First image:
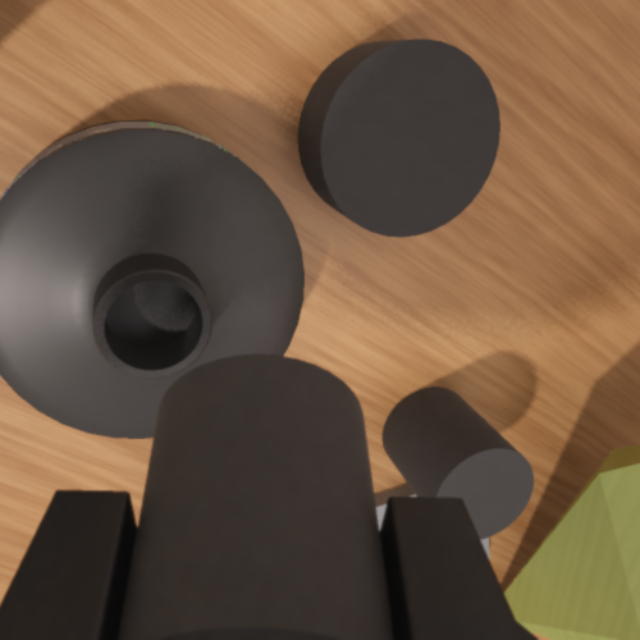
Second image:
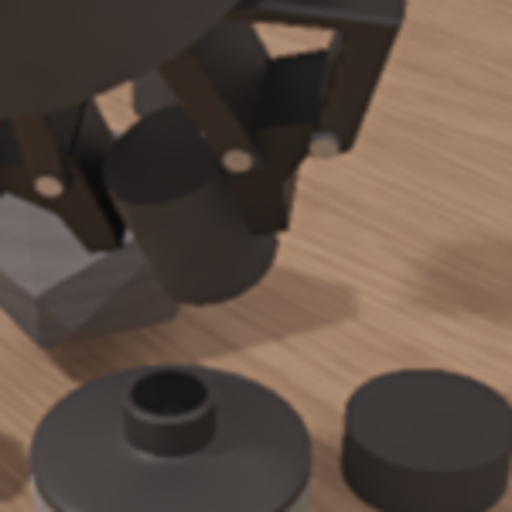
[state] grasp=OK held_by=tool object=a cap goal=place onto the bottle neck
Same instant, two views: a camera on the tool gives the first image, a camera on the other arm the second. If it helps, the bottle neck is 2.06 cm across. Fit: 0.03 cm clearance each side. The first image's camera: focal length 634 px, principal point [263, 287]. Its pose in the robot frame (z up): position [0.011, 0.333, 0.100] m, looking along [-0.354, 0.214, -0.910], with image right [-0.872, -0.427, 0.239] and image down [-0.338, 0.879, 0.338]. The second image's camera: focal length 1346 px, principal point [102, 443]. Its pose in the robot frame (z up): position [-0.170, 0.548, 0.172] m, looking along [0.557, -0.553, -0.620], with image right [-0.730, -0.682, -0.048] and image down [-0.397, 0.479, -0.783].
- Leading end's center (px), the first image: [260, 423]
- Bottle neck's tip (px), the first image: [154, 326]
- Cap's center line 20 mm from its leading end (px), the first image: [257, 582]
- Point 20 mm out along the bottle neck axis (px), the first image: [165, 381]
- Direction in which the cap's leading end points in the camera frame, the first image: [0.01, -0.64, 0.77]
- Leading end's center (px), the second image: [217, 256]
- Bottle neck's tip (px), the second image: [169, 393]
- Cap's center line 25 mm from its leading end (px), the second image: [176, 169]
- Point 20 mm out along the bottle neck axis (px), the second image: [167, 315]
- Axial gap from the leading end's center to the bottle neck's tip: 35.1 mm
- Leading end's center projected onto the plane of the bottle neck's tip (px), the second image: [216, 397]
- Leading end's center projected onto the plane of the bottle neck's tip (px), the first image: [213, 317]
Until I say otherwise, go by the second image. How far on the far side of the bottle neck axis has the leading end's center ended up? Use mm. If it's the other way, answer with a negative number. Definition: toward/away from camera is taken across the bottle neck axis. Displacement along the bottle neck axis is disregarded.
-1.9
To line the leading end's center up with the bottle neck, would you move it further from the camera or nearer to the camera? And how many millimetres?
Further, 1.9 mm
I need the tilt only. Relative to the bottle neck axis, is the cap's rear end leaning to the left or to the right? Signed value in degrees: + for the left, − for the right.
+18
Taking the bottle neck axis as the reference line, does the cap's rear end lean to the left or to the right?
Left
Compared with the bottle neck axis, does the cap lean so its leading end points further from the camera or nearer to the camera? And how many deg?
Further, 16 degrees
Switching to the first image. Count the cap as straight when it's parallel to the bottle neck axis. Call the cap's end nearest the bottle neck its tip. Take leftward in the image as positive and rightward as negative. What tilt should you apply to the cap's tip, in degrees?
18°
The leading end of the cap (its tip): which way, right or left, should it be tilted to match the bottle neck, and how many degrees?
Left, 18°
